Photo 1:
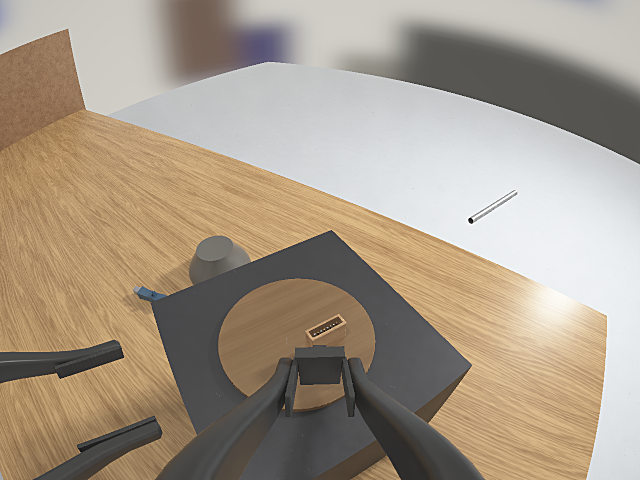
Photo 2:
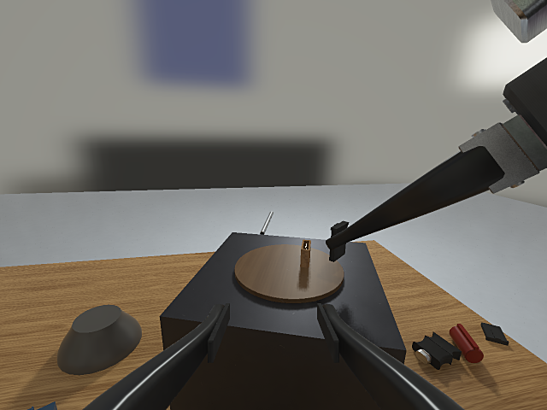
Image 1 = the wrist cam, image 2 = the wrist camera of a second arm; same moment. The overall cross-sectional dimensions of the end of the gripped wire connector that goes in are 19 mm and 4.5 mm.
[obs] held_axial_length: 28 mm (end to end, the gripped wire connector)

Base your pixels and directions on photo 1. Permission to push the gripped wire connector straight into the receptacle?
No. Turn the gripped wire connector 30.4° anticlockwise, as seen from its upper end. Move the gripped wire connector 3 mm to the right and 32 mm further from the camera. Then guide it straight in.
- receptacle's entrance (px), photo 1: (325, 326)
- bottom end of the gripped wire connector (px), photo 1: (320, 380)
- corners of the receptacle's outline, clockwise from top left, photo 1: (308, 331), (338, 316), (343, 322), (312, 338)
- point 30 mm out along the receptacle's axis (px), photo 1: (326, 290)
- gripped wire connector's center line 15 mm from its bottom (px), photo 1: (319, 366)
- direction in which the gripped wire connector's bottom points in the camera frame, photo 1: [0.00, 0.76, 0.64]
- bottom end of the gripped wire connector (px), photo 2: (337, 257)
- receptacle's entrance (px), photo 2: (306, 244)
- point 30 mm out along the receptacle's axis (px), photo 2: (307, 212)
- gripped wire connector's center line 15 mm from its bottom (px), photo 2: (338, 239)
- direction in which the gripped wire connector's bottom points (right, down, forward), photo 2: [-0.02, 0.96, 0.27]
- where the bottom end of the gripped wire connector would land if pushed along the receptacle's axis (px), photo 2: (337, 257)
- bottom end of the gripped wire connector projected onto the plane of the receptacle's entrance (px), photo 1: (320, 380)
